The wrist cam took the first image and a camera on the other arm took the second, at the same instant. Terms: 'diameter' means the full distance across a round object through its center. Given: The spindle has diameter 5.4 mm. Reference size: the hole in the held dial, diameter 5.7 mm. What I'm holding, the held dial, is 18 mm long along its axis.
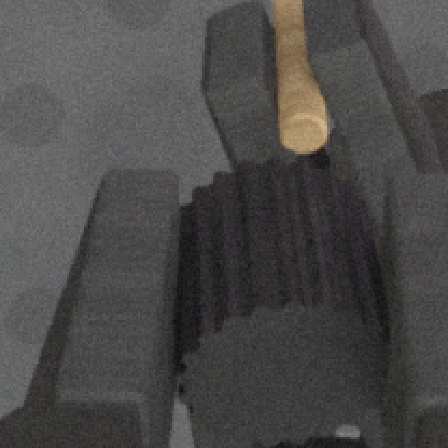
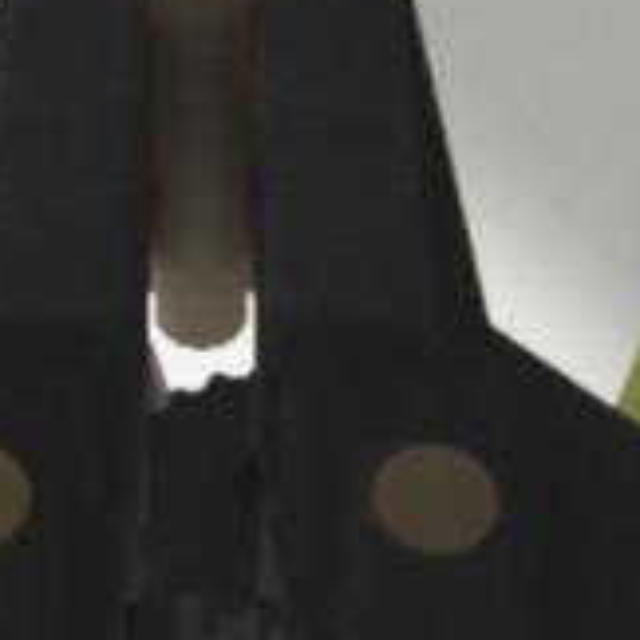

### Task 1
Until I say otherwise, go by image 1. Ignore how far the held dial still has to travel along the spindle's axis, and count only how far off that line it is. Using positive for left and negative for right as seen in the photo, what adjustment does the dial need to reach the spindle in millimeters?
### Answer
-4.1 mm
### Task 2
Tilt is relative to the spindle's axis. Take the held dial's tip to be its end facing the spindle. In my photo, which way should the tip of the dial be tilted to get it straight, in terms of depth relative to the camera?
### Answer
Away from the camera
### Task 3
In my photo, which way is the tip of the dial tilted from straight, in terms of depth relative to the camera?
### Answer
Toward the camera
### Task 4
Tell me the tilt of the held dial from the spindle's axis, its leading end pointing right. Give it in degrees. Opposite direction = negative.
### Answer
-3
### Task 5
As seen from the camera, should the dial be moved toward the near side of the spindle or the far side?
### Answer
near
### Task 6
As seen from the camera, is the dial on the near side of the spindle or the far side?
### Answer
far
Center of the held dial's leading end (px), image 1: (271, 230)
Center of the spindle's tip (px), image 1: (304, 135)
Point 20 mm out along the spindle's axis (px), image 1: (314, 255)
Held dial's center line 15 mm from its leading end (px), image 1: (285, 350)
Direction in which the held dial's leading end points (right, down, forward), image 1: [-0.11, -0.58, 0.80]
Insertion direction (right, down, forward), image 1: [-0.06, -0.49, 0.87]
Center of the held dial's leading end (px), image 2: (280, 484)
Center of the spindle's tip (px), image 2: (201, 318)
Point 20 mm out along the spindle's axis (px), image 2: (201, 545)
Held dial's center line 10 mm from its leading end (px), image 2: (275, 609)
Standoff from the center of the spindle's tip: 12.7 mm
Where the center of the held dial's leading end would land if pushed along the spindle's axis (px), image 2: (285, 335)
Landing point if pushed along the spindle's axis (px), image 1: (268, 157)
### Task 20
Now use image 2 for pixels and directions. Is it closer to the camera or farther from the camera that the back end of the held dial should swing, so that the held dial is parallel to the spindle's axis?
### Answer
Farther
